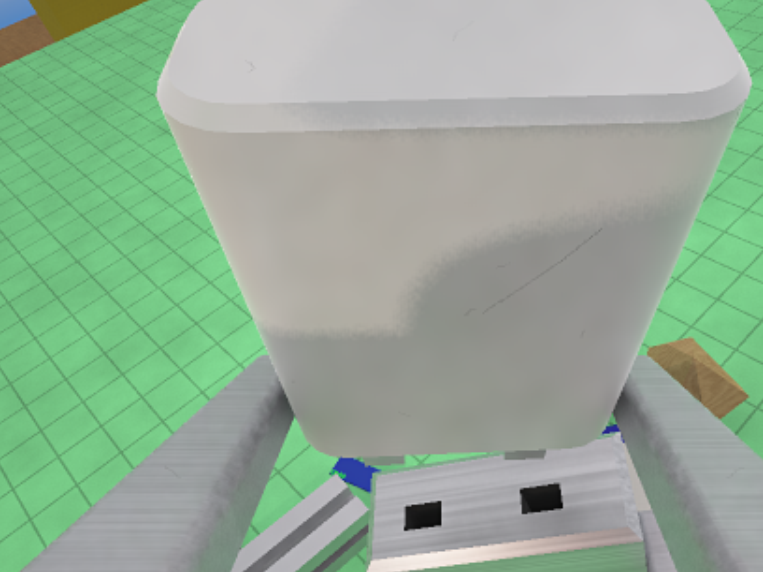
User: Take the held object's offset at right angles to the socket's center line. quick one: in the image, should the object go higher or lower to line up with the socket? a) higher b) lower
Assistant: b

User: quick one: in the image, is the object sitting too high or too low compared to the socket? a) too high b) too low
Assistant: a

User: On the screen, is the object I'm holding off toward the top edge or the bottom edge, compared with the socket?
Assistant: top

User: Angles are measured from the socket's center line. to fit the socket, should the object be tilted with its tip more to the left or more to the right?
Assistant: right

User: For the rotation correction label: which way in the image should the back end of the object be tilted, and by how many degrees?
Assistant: Left, 17°

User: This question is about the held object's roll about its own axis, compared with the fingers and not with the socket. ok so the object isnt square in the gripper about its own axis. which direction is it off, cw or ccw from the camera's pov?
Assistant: ccw
